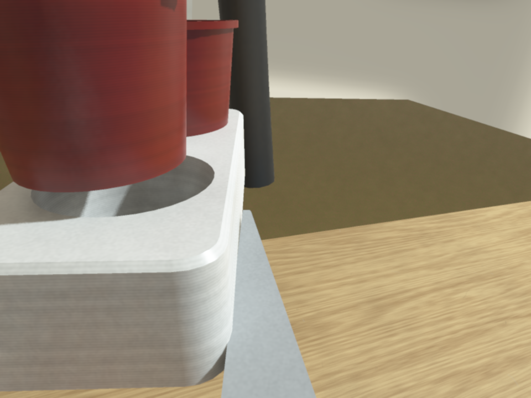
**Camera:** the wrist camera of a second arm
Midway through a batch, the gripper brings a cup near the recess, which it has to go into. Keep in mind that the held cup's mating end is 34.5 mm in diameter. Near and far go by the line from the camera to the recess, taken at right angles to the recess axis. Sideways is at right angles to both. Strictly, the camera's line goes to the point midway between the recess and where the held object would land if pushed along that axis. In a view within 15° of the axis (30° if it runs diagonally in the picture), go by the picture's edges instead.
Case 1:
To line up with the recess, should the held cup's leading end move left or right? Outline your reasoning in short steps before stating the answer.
Tip at [104, 160], recess at [128, 178]
Gap along the axis ≈ 5.4 mm
Pushed straight in, it lands at [108, 183]
Its miss has a component of 20.2 px left
Scale that way ≈ 4.79 px/mm
Offset = 20.2 / 4.79 = 4.2 mm
Final answer: Right
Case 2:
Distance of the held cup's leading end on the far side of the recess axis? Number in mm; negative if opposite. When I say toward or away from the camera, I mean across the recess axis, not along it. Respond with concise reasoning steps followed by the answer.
Tip at [104, 160], recess at [128, 178]
Gap along the axis ≈ 5.4 mm
Pushed straight in, it lands at [108, 183]
Its miss has a component of 2.7 px to the near side
Scale that way ≈ 1.58 px/mm
Offset = 2.7 / 1.58 = 1.7 mm
Final answer: -1.7
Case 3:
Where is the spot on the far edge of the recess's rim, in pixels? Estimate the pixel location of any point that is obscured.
[122, 153]
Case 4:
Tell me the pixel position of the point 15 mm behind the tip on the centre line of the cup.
[90, 88]
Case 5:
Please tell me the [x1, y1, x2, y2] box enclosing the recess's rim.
[31, 152, 214, 217]
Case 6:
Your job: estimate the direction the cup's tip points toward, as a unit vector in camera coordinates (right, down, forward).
[0.02, 0.91, 0.41]
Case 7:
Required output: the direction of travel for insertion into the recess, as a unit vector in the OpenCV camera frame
[0.00, 0.91, 0.41]
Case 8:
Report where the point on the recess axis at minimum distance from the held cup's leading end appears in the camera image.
[124, 155]
